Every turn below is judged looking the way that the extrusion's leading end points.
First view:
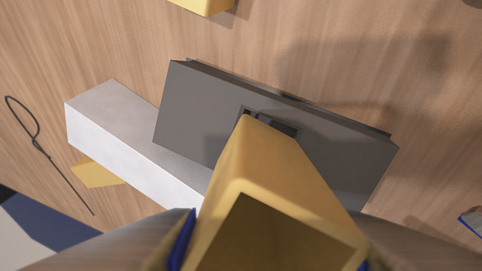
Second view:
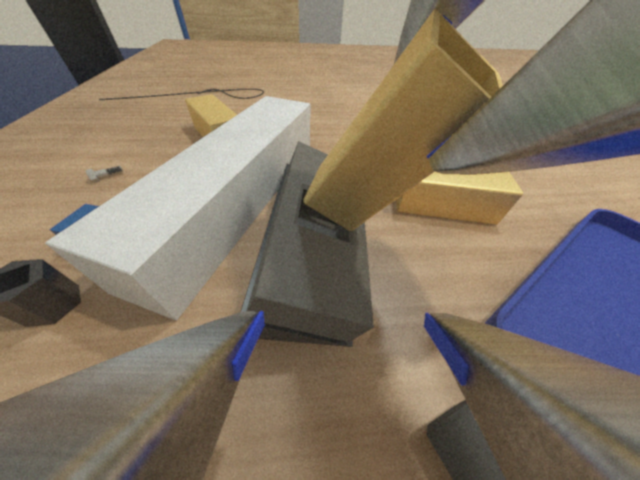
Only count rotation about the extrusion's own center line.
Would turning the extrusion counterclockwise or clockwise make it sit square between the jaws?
counterclockwise
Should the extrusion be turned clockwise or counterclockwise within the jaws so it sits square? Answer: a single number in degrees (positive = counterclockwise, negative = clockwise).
29
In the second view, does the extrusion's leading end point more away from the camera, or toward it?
away
